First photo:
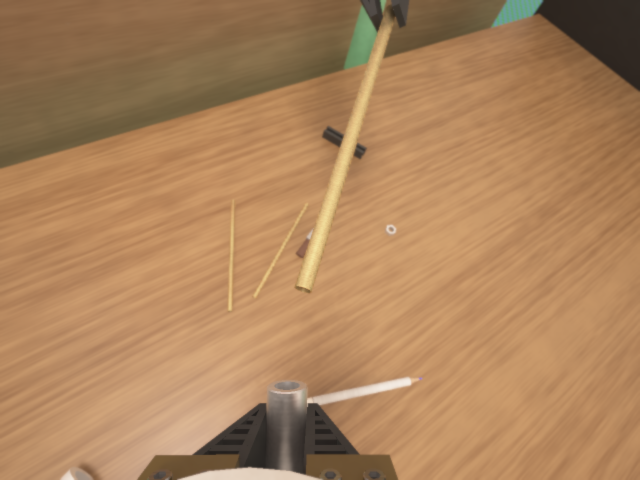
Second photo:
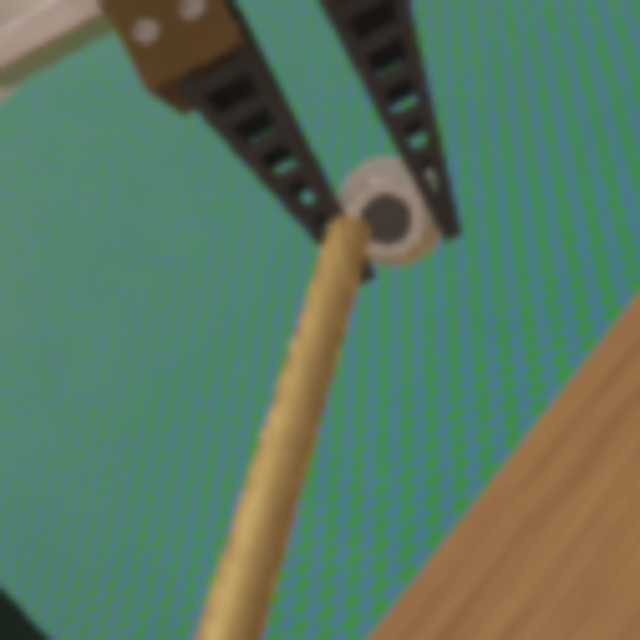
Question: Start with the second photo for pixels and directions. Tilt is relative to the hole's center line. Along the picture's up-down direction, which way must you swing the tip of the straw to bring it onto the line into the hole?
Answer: Downward
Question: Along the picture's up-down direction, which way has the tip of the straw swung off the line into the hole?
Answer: Upward
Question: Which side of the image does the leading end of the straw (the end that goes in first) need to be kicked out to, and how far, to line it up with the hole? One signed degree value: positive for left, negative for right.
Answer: 6°
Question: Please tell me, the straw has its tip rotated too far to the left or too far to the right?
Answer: Too far to the right.
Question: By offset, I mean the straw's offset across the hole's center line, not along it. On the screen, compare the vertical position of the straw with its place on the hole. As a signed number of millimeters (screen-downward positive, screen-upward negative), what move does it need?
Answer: -1.3 mm
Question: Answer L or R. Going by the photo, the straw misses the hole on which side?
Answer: L
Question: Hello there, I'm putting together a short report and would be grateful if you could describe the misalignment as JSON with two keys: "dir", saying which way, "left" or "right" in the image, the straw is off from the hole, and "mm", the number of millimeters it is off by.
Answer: {"dir": "left", "mm": 4.4}
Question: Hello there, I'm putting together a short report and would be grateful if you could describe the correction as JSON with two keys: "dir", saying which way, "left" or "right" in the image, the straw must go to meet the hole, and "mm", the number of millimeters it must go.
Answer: {"dir": "right", "mm": 4.4}
